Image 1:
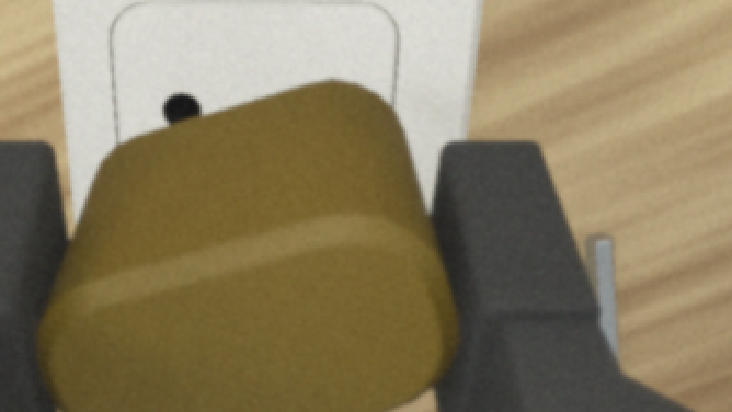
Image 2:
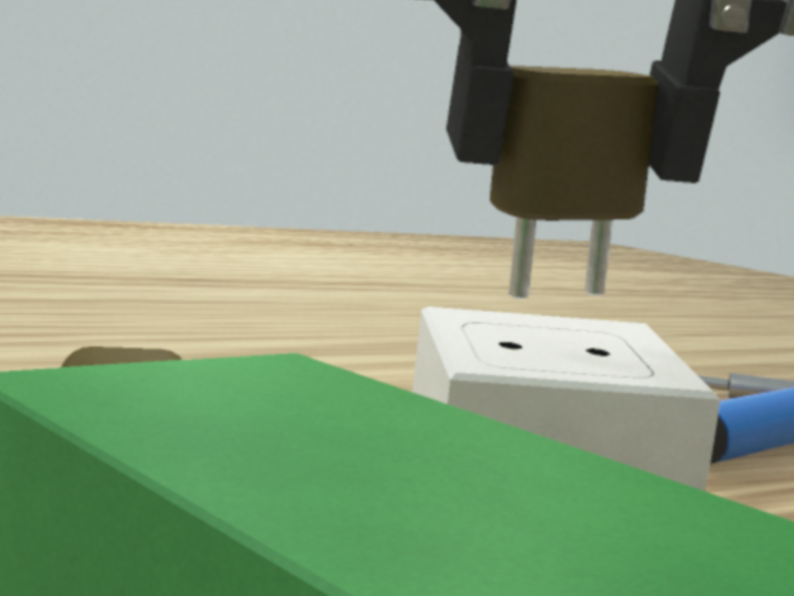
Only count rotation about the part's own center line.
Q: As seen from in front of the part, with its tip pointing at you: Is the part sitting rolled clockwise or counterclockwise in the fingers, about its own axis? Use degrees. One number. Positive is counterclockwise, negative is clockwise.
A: -19
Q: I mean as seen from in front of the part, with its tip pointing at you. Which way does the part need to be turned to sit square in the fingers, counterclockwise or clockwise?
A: counterclockwise
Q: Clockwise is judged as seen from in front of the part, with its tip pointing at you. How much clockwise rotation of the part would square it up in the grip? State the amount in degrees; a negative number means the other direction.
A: -19
